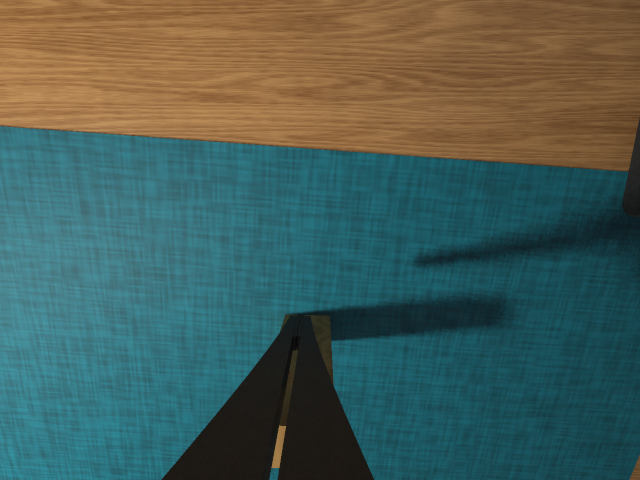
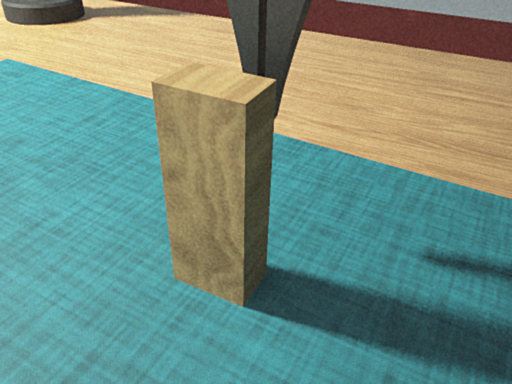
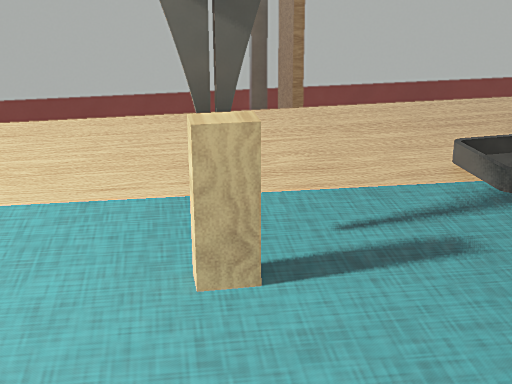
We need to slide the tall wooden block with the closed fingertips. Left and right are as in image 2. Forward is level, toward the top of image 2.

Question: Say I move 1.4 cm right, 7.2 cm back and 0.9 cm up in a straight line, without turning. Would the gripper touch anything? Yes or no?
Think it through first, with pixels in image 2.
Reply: Path of the gripper's tip: (263, 119) to (317, 203)
Height above the table: 5.9 cm to 6.8 cm
After 3.3 cm, a finger hits the tall wooden block at (254, 75).
Answer: Yes
